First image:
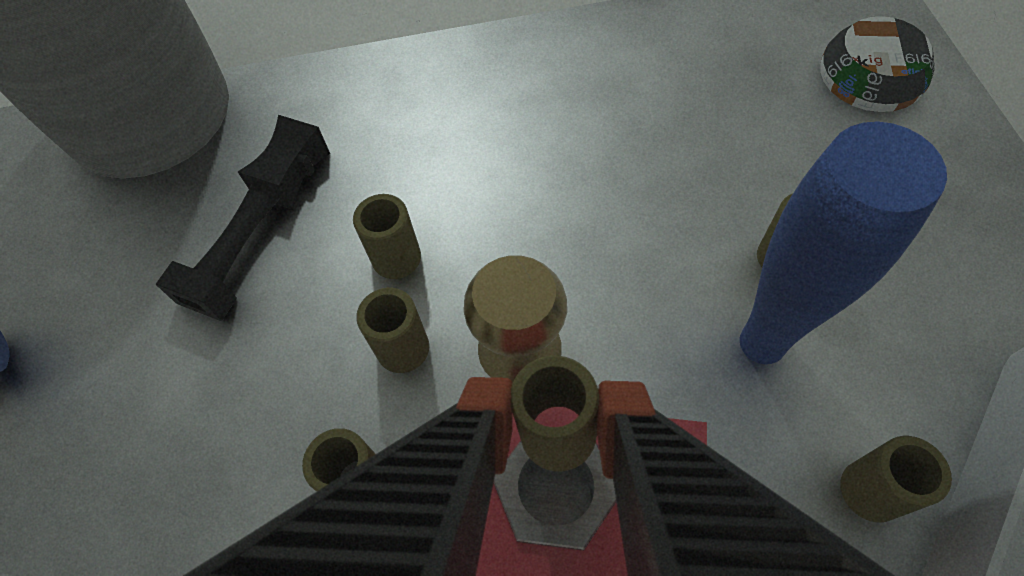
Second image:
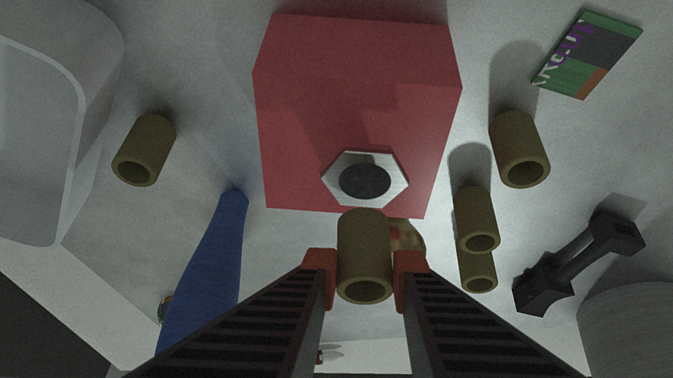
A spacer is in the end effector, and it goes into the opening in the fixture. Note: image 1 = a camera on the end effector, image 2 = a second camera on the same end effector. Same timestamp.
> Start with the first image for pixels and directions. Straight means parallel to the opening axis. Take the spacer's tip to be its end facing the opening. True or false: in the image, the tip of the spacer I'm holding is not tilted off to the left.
True
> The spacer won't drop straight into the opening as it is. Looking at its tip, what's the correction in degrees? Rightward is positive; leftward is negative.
-2°
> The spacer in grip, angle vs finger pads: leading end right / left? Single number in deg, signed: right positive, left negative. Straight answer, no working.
2
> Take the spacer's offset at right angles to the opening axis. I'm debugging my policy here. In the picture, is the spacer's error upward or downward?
Upward
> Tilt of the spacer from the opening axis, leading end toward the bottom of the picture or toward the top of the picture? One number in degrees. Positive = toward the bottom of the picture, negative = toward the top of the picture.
0
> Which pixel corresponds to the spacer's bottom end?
(558, 432)
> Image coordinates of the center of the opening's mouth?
(555, 485)
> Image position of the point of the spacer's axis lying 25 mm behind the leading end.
(554, 401)
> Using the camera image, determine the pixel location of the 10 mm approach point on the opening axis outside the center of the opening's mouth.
(556, 477)
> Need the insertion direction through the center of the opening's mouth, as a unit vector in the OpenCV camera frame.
[0.05, 0.47, 0.88]
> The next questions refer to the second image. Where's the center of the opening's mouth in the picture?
(364, 182)
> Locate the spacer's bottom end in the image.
(362, 224)
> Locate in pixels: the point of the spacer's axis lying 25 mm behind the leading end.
(364, 282)
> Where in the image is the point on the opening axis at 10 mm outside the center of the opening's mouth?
(364, 202)
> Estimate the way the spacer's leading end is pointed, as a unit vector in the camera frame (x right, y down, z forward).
[0.02, -0.73, 0.68]
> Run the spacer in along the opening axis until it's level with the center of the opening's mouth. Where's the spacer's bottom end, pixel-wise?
(363, 200)
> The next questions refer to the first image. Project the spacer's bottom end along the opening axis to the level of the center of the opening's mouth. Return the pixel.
(557, 445)
